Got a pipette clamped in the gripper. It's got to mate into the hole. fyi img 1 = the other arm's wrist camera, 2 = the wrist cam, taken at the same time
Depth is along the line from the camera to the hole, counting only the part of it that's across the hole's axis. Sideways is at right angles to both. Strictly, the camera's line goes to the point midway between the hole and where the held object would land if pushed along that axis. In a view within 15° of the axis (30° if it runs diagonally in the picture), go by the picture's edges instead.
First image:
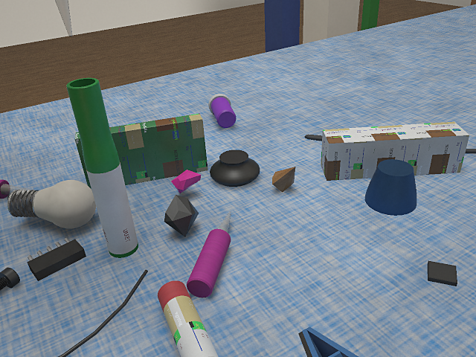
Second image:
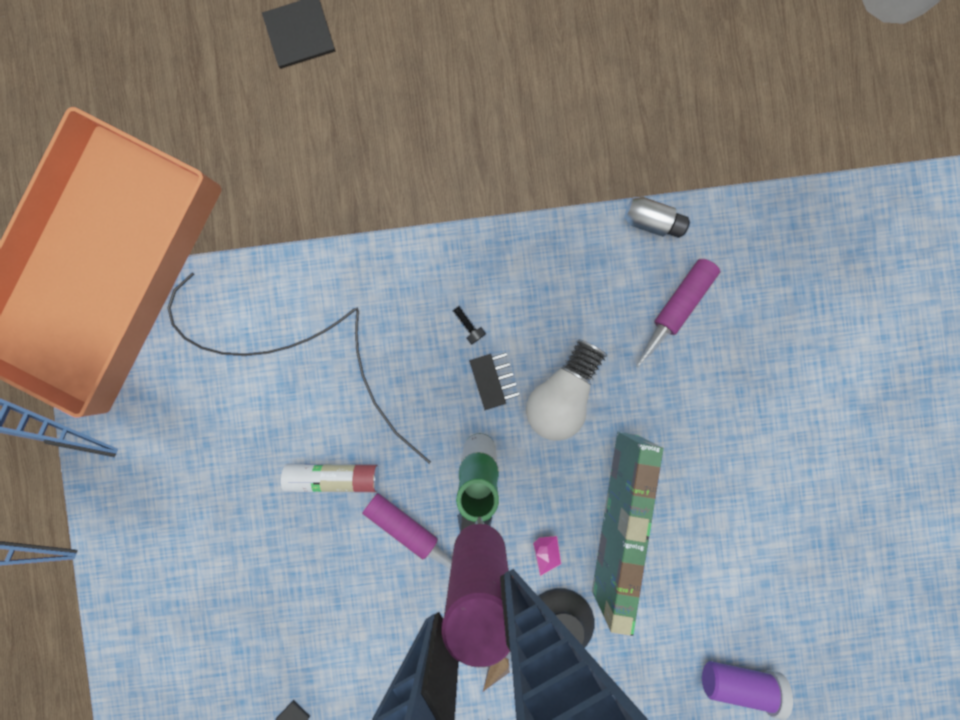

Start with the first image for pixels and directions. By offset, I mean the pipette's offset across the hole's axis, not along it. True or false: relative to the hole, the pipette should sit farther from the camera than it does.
False

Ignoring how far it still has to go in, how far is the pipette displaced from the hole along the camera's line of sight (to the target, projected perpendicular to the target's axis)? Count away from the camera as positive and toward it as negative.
+1.2 mm
